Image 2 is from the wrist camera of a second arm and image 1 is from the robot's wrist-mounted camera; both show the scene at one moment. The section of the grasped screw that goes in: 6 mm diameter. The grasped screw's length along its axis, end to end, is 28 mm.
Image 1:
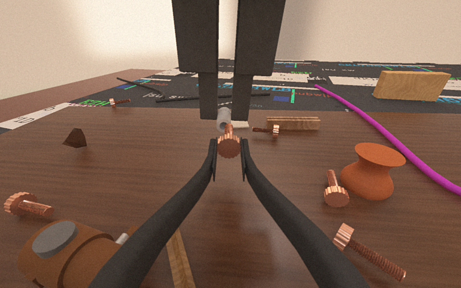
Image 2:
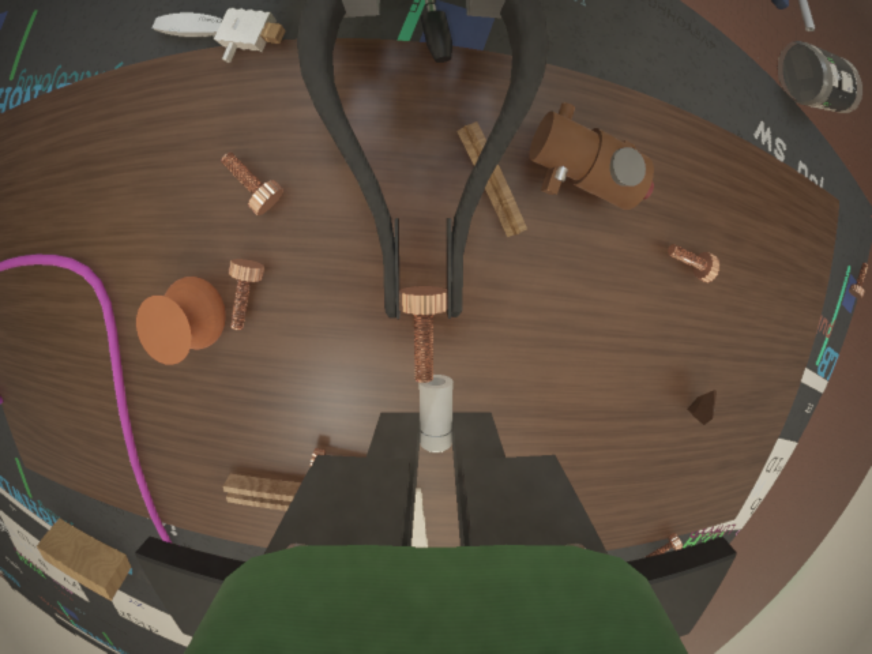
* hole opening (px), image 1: (223, 125)
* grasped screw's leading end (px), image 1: (228, 126)
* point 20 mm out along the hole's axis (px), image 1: (222, 140)
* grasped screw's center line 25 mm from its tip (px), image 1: (228, 145)
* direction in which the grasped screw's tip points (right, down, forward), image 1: [0.00, -0.53, 0.85]
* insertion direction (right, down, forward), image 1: [0.00, -0.53, 0.85]
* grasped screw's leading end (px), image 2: (424, 379)
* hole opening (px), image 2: (436, 381)
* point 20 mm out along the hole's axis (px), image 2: (436, 320)
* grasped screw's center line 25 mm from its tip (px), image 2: (423, 301)
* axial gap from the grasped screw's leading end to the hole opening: 0.8 mm
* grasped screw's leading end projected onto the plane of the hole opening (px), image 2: (424, 381)
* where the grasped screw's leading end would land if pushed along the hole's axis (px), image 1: (228, 126)
